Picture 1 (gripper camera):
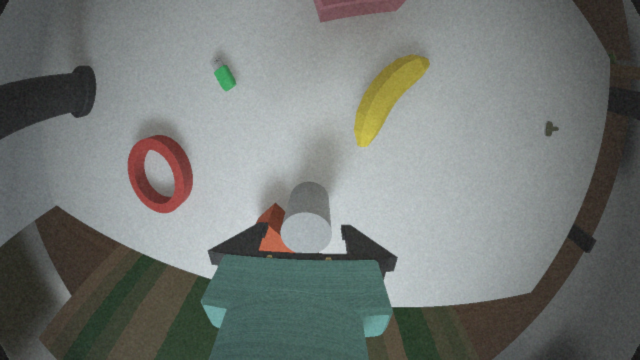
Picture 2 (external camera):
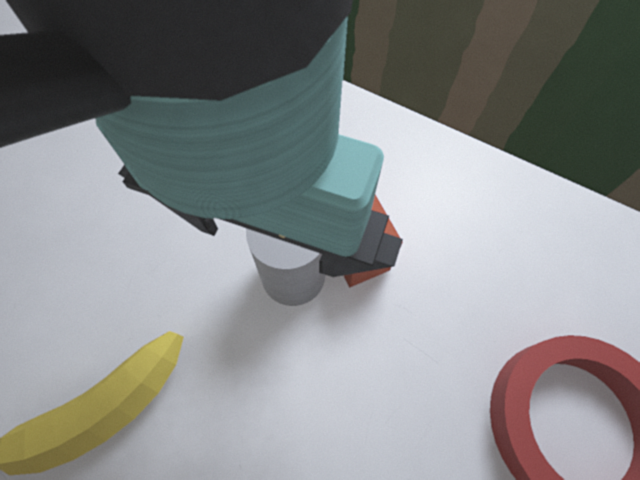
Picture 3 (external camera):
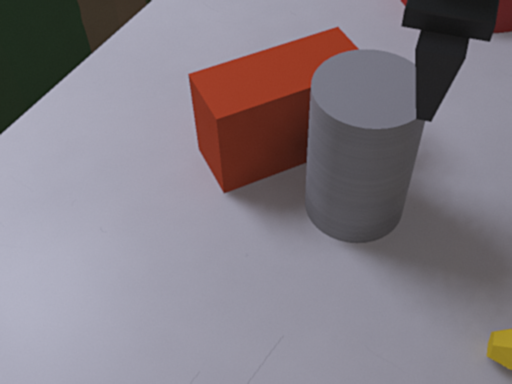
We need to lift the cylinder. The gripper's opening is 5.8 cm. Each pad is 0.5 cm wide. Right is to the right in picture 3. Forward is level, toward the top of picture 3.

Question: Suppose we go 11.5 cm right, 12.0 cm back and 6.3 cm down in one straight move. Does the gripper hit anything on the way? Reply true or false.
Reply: false
